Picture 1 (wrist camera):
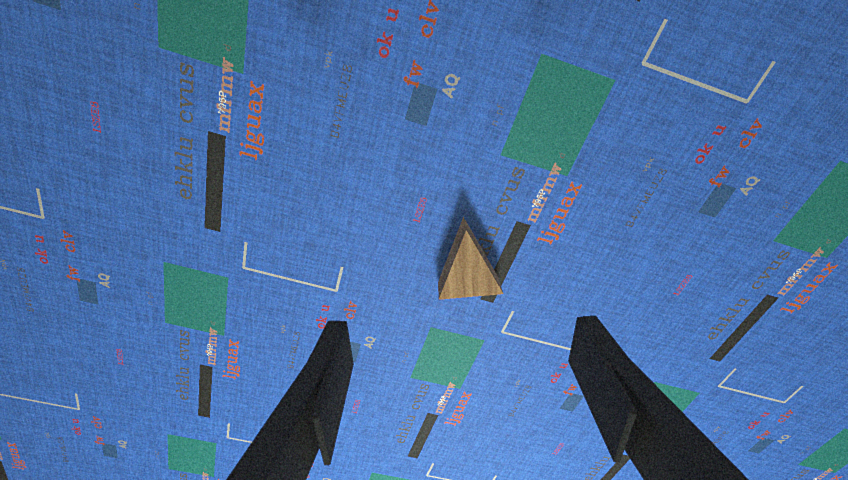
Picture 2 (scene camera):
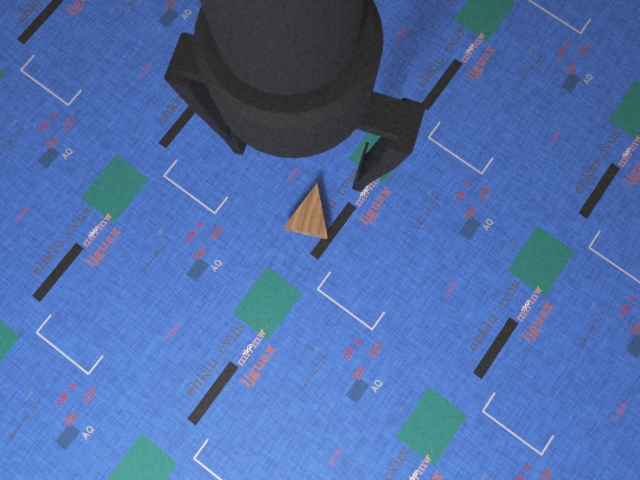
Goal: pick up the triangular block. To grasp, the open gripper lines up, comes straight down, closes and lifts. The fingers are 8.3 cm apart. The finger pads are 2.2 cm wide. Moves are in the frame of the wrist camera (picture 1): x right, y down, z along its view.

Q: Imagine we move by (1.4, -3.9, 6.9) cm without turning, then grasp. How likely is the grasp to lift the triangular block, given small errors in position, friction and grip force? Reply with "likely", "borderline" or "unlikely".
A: borderline
